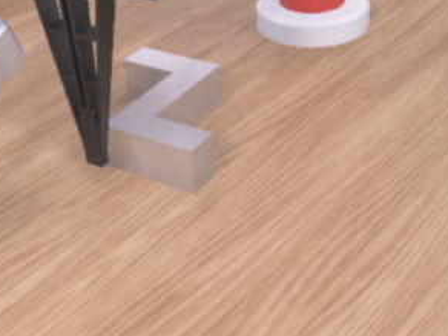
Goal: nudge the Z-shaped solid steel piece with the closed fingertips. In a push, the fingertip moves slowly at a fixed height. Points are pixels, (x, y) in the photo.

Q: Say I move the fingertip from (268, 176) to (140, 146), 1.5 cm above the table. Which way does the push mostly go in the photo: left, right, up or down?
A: left

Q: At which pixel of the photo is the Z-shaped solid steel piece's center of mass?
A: (166, 113)

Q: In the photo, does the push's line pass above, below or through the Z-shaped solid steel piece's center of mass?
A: Below it

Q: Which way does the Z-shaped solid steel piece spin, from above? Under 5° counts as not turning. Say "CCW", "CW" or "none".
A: CW
